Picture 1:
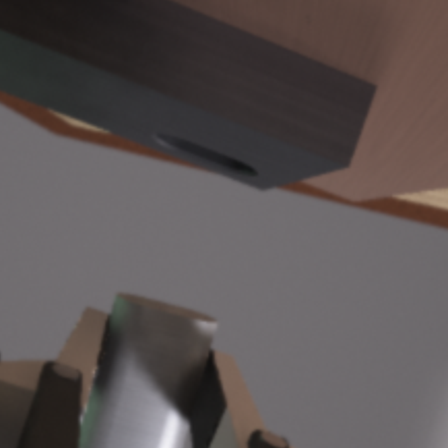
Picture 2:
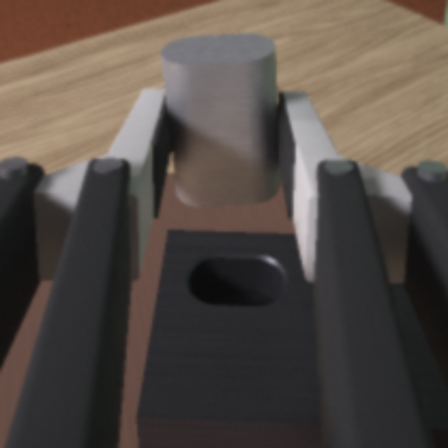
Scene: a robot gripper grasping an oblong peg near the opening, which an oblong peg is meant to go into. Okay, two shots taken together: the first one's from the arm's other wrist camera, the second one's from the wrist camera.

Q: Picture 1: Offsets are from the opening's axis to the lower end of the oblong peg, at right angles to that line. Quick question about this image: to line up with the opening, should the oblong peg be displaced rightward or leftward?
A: It should be displaced leftward.
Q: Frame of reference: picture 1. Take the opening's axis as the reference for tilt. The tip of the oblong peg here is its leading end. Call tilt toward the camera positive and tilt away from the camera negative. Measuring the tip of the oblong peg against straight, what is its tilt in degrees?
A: +4°
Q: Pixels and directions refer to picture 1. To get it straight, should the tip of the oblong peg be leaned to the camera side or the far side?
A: Lean it 4° to the far side.
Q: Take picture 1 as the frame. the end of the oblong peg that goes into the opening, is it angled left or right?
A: left
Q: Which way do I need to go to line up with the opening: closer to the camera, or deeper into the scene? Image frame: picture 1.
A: Deeper into the scene.
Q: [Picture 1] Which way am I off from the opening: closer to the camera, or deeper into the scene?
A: Closer to the camera.
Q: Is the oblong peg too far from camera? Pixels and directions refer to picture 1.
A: No
